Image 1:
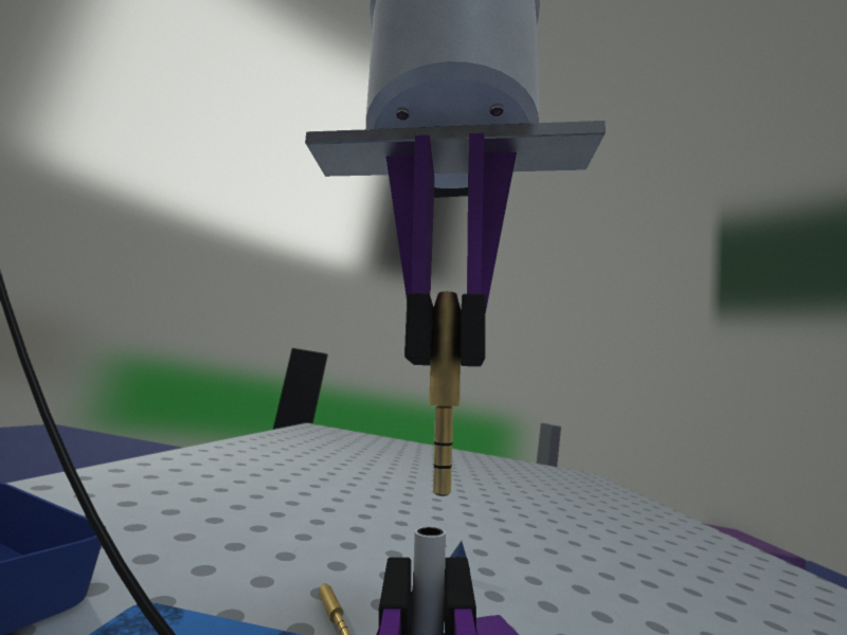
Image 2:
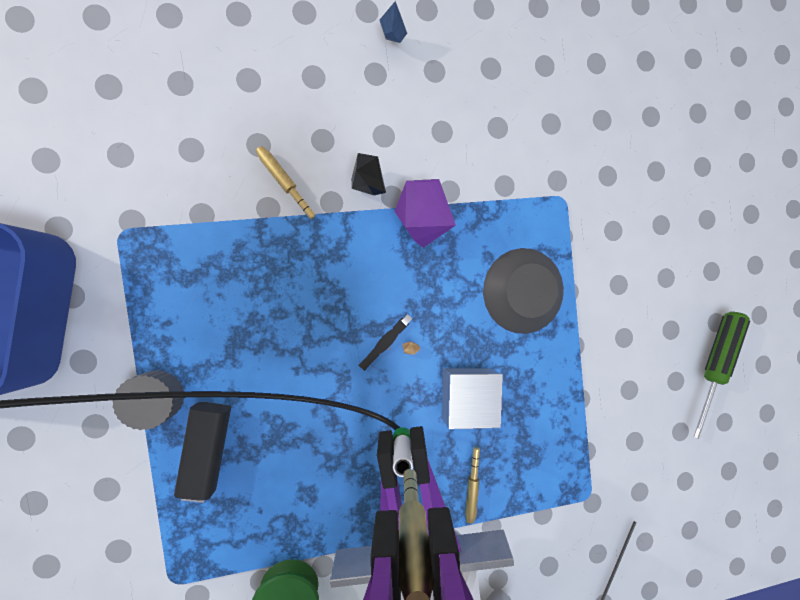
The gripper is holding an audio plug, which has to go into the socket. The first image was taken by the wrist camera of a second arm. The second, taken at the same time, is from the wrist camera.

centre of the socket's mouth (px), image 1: (430, 531)
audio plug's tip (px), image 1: (441, 494)
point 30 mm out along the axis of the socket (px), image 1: (432, 438)
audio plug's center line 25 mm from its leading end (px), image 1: (443, 419)
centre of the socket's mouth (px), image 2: (402, 467)
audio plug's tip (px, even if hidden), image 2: (409, 474)
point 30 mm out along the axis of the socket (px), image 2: (403, 499)
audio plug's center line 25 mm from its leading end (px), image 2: (411, 505)
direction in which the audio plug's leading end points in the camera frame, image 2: [-0.02, -0.07, 1.00]
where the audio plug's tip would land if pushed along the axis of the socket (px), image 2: (409, 463)
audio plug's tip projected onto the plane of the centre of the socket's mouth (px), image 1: (440, 530)

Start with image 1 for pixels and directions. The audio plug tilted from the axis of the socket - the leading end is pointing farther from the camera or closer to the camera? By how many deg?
2° farther

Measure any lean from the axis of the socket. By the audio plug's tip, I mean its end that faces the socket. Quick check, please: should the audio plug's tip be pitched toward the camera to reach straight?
Yes

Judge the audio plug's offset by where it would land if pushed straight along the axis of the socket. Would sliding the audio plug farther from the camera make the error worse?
Yes

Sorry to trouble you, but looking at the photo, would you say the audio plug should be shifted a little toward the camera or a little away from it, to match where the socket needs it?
toward

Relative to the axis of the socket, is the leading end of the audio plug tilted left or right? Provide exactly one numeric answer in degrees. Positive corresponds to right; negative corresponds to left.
0

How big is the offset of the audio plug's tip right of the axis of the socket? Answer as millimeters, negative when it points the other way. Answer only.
3.6
